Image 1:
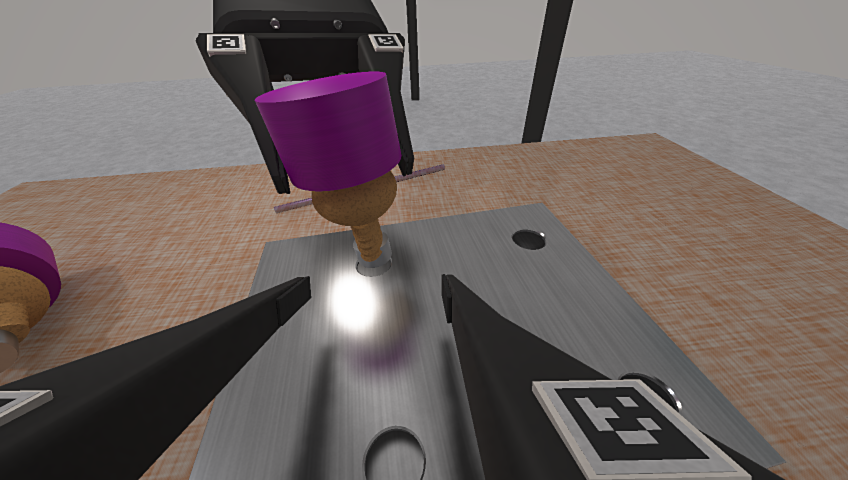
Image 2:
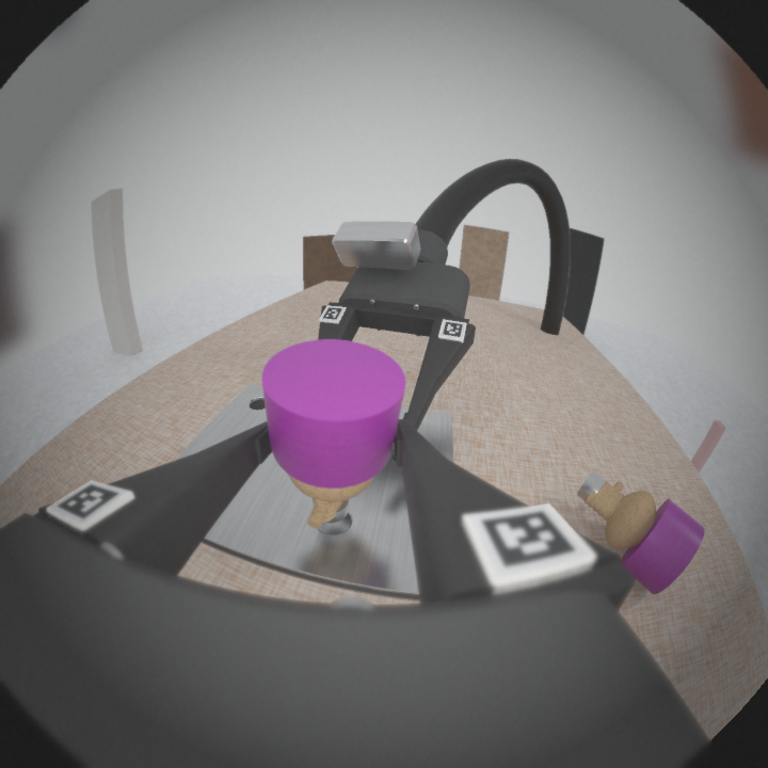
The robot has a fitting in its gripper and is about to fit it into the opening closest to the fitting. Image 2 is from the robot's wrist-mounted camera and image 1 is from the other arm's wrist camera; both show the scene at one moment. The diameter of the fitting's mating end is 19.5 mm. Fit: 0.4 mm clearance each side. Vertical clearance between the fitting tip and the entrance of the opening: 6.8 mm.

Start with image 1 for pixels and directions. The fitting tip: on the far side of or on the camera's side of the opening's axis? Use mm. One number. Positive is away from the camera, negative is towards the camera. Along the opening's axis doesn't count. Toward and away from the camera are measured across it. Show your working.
Image 1: tip at (375, 257), opening at (373, 263)
Image 2: tip at (330, 508), opening at (333, 519)
Let g be the gap along the axis, d the offset away from image 1's camera, and s the offset to the right in image 1
s ≈ 1.6 mm
In image 1 it looks 3.3 mm out along the axis: 0.73 g + 0.69 d = 3.3
In image 2 it looks 6.2 mm out along the axis: 0.57 g - 0.78 d + 0.25 s = 6.2
Solving: g = 6.8 mm, d = -2.4 mm
Answer: -2.4
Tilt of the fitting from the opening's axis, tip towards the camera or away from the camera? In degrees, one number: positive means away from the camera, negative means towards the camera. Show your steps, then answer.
If it were straight, the fitting would be seen about 48° from end-on
It's seen about 53° from end-on
Its rear end leans 53 - 48 = 5° away from the camera, so its tip points towards the camera
Answer: -5
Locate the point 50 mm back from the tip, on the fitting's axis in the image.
(350, 177)
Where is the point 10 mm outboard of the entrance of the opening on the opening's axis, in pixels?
(371, 250)
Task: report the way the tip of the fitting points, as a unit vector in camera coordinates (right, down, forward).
[0.14, 0.79, 0.59]
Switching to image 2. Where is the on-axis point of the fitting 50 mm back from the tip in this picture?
(331, 448)
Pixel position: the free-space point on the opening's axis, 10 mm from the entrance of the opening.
(332, 509)
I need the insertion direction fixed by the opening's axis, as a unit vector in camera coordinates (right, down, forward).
[-0.05, 0.87, 0.49]
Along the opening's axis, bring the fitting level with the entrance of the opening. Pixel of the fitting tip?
(331, 515)
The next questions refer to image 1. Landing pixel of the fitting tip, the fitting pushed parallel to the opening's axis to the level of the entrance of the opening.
(377, 265)
